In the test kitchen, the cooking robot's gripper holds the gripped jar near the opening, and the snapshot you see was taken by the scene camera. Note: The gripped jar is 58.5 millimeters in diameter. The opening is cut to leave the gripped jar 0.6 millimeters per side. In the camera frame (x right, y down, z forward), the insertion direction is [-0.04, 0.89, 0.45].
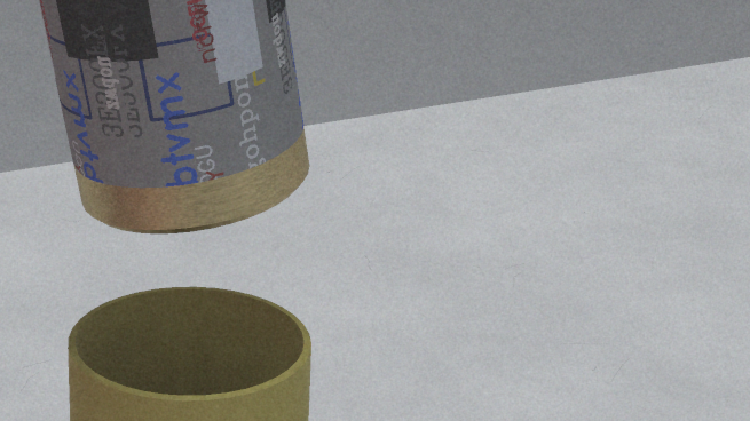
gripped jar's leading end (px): (196, 188)
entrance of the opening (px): (190, 339)
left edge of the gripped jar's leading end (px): (91, 203)
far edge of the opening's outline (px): (190, 289)
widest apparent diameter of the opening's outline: 227 px
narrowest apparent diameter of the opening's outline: 105 px
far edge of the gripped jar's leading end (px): (197, 149)
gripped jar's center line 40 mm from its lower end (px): (170, 38)
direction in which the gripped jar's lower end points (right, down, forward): [0.13, 0.88, 0.45]
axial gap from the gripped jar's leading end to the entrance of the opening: 0.040 m
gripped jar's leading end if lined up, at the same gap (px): (190, 197)
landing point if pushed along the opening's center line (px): (196, 328)
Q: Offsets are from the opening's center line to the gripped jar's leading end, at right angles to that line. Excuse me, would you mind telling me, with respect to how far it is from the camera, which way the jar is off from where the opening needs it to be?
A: Too far from the camera
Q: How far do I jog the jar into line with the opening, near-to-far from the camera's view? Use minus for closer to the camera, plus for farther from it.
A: -6 mm
